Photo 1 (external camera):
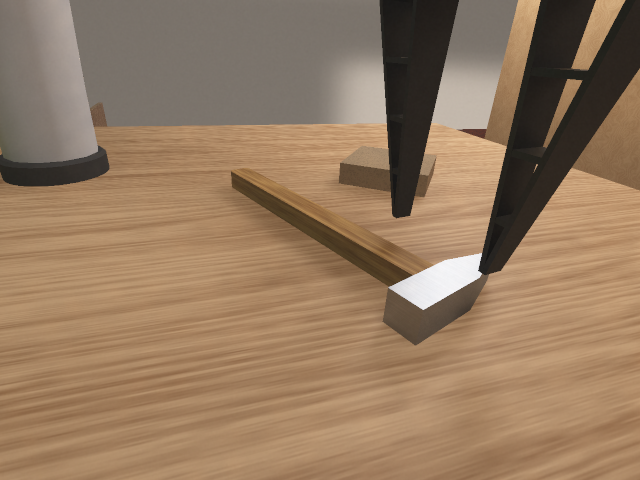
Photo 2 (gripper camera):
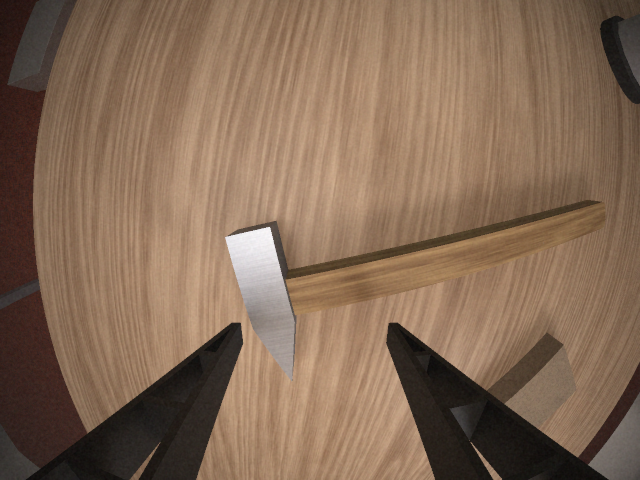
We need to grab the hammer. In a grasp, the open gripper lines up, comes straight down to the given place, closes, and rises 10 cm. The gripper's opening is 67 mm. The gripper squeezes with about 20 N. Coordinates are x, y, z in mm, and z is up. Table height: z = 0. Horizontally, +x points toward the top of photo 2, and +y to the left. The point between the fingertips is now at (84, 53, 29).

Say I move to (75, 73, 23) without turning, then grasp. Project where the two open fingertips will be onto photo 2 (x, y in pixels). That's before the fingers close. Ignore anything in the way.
(209, 340) and (343, 344)

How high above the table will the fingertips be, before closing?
23 mm

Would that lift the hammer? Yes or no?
No

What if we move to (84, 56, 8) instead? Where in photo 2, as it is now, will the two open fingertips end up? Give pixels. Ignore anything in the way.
(245, 313) and (371, 313)

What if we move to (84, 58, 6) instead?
(242, 311) and (367, 312)
